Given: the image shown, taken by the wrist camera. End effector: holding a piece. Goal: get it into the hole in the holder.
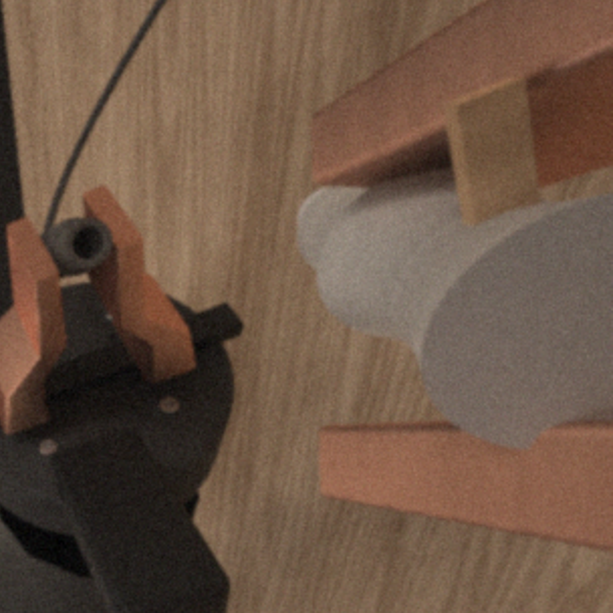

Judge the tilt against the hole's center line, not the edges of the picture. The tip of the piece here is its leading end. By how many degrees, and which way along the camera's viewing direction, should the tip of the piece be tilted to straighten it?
19° toward the camera

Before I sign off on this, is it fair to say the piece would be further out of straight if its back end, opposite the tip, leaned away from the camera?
No

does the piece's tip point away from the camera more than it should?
yes

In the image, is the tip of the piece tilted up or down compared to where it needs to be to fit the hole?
up

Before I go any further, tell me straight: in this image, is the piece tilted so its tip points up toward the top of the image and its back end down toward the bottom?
Yes

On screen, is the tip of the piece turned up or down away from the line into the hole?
up

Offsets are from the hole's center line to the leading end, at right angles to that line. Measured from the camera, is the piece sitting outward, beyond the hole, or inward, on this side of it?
Outward

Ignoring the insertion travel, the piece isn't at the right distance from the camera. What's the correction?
Bring it closer to the camera.

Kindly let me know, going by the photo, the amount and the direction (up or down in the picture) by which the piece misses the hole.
Down, 4 mm

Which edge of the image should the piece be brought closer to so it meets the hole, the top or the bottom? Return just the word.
top

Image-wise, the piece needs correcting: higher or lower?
Higher
